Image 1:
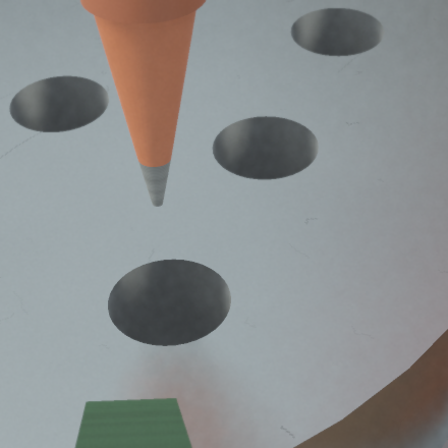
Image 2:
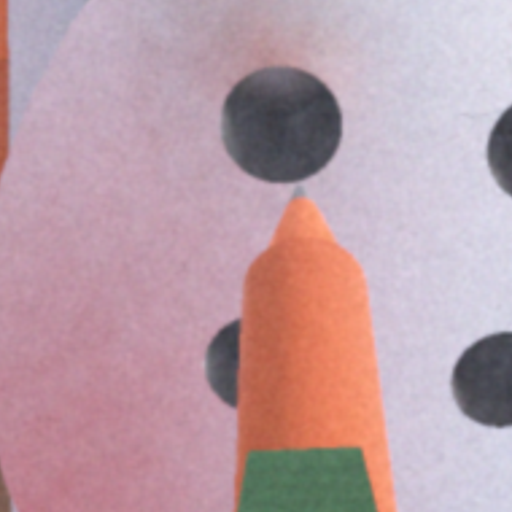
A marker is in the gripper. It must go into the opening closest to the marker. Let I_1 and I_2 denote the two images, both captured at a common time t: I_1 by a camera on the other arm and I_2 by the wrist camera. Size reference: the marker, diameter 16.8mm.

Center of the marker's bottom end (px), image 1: (157, 203)
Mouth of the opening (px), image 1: (169, 300)
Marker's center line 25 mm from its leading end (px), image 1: (147, 50)
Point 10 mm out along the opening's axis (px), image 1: (164, 254)
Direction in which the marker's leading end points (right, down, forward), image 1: [0.01, 0.70, 0.71]
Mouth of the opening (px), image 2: (281, 125)
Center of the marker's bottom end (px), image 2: (300, 190)
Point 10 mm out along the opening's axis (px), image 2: (282, 145)
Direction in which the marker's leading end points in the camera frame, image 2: [-0.09, -0.50, 0.86]
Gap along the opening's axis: 15.1 mm
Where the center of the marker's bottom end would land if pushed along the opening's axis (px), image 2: (298, 158)
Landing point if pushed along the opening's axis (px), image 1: (165, 275)
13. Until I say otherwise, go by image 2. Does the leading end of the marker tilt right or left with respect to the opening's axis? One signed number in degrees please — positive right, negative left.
0.4
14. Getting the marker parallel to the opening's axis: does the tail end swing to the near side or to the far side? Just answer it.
Near side
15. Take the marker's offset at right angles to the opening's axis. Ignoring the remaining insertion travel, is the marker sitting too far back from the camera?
Yes.
